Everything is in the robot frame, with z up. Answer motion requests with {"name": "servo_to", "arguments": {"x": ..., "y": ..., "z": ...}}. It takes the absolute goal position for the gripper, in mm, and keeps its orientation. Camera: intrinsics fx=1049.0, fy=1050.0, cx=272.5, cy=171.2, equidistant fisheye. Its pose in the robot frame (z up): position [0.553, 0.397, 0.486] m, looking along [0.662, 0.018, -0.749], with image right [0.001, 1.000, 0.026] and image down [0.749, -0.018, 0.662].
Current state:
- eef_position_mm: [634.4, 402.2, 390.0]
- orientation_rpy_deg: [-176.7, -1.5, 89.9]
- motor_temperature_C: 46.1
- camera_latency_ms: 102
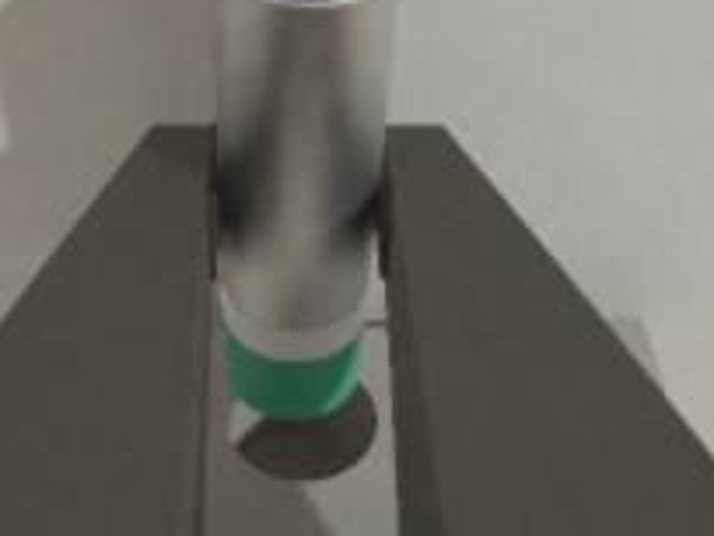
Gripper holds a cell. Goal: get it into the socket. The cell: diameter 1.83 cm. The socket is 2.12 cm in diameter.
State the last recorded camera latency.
102 ms

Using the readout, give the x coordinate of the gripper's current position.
634.4 mm
